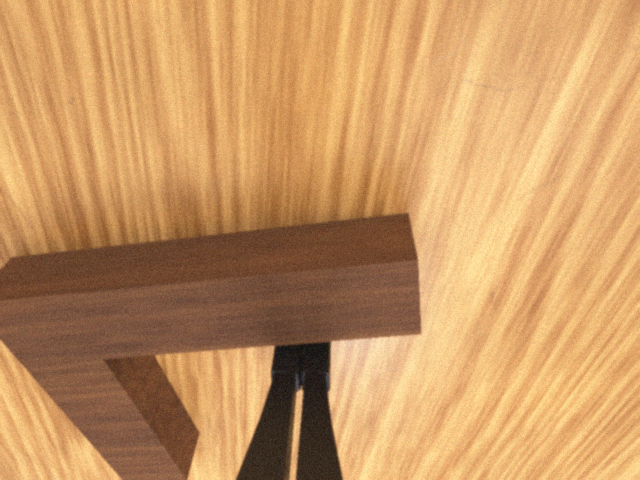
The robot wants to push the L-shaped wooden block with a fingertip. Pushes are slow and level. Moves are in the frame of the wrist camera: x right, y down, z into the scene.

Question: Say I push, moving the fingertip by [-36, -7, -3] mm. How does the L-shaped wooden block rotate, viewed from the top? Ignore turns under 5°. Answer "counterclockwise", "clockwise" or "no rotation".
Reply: counterclockwise

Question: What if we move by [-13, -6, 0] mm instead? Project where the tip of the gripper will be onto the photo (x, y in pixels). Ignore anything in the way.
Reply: [263, 317]

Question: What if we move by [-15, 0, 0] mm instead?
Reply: [258, 335]

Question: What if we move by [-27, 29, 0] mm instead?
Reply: [218, 425]

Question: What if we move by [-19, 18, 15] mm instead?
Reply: [250, 377]

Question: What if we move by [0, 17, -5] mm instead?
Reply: [304, 392]
